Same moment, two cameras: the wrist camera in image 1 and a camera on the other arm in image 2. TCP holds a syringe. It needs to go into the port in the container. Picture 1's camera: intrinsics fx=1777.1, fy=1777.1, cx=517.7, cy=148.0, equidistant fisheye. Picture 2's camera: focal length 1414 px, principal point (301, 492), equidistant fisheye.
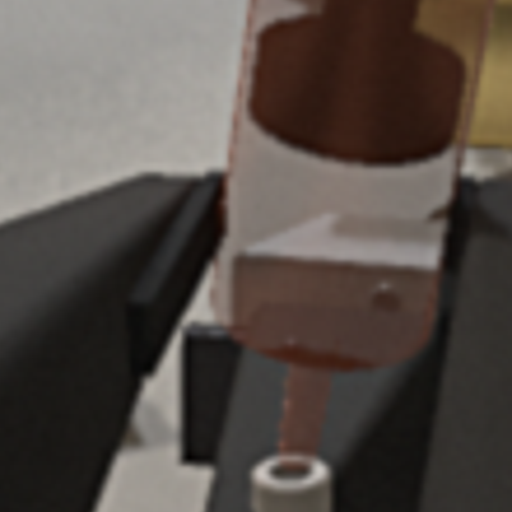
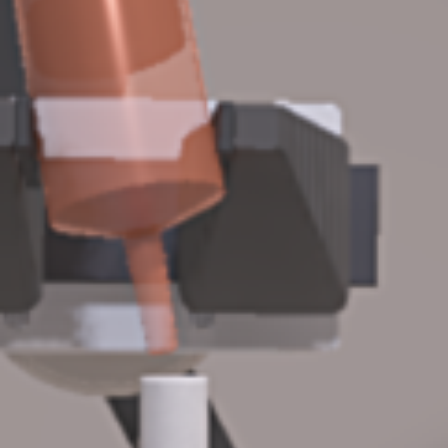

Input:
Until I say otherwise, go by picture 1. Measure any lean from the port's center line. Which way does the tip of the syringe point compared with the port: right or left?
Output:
Left
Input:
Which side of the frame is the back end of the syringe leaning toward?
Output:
Right
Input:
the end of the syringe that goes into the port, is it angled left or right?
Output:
left
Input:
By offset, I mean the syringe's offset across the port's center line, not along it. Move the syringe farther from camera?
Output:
Yes
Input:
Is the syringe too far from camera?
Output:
No
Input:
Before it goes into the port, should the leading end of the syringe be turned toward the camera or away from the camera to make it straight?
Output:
toward
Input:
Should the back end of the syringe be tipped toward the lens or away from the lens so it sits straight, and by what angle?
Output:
Away from the lens, 9°
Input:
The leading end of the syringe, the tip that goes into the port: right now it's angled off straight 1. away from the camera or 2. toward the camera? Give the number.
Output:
1
